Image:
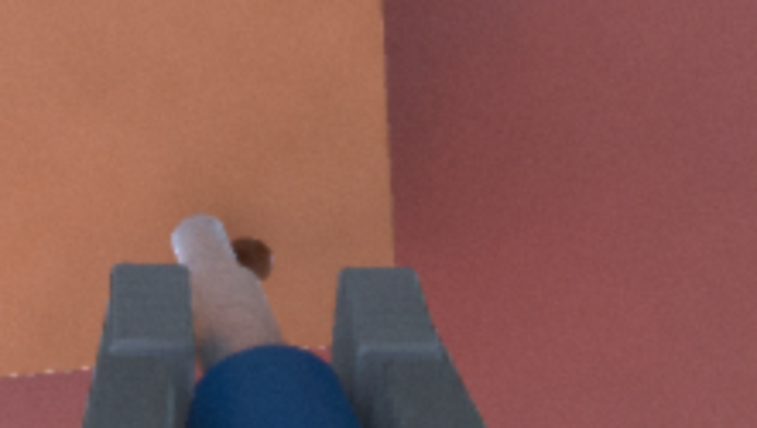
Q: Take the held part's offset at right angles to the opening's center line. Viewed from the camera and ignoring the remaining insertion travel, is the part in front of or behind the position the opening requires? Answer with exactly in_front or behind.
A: in_front

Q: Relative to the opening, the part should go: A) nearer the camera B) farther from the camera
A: B

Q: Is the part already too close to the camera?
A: Yes

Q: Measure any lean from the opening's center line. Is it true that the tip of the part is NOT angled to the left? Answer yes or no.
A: no

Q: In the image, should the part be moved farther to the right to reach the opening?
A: Yes

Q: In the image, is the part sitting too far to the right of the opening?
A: No
